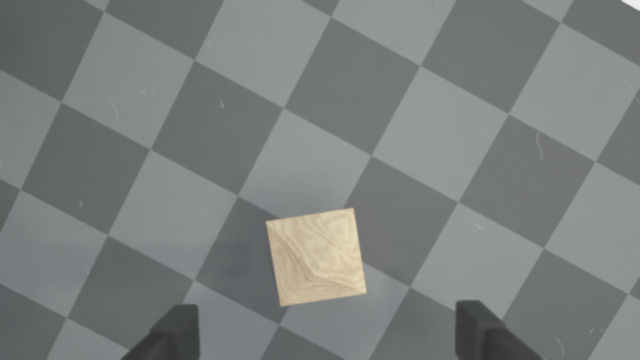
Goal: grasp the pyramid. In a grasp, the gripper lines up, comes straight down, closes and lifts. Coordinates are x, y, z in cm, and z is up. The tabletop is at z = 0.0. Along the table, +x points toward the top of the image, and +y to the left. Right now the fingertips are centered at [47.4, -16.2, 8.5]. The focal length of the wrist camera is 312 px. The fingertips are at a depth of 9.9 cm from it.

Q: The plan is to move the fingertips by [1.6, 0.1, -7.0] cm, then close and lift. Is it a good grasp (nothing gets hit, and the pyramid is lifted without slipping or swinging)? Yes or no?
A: No

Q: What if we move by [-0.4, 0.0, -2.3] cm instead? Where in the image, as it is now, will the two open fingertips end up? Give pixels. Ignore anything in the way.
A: [223, 308] and [429, 305]

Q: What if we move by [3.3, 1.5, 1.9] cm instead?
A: [109, 244] and [429, 238]

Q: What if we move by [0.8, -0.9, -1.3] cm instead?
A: [239, 290] and [464, 287]

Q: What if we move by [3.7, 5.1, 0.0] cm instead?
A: [35, 215] and [293, 210]

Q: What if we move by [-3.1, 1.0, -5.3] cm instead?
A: [222, 332] and [386, 330]

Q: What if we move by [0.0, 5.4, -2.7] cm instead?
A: [94, 294] and [292, 291]

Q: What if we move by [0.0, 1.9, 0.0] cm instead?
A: [141, 330] and [395, 327]
